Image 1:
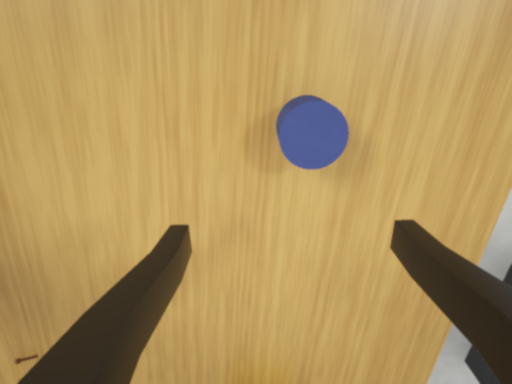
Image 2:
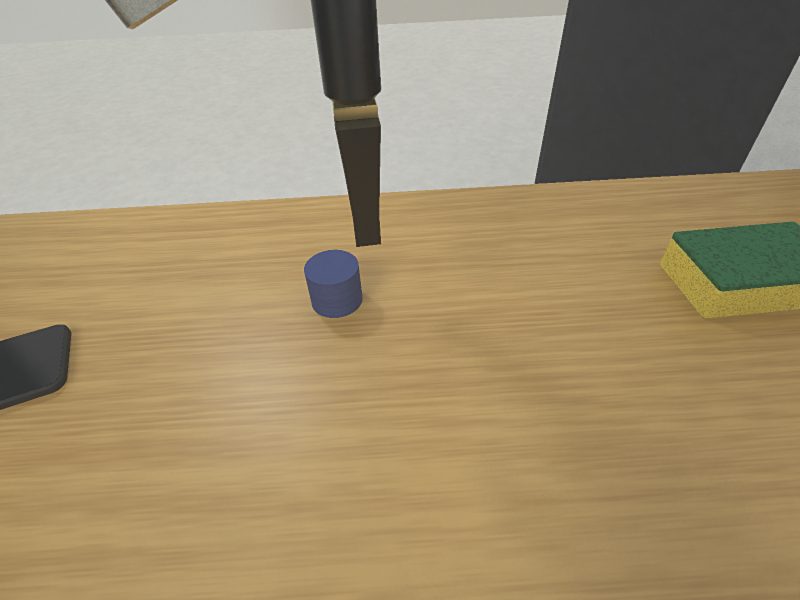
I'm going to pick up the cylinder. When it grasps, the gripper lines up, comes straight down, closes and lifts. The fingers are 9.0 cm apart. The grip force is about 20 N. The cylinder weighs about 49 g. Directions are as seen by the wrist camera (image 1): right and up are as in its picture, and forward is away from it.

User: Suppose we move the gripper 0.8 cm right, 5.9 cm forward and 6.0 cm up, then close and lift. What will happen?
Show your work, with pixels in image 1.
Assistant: Open fingertips: [223, 131] and [363, 127]
Their height above the table: 3.0 cm
Way in: clear.
The fingers overlap it by 0.6 cm from their tips.
Width at the pads: 4.2 cm
Once gripped, the pads press on it head-on.
Weight: about 49 g
Center of mass: [309, 130], 0.4 cm horizontally from the middle of where it's gripped
The pads can hold that.
Answer: It's held firmly, and lifts cleanly.

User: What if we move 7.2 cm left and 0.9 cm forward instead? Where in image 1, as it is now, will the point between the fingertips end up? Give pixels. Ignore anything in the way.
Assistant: [137, 233]

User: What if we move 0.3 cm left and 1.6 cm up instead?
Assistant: [283, 201]
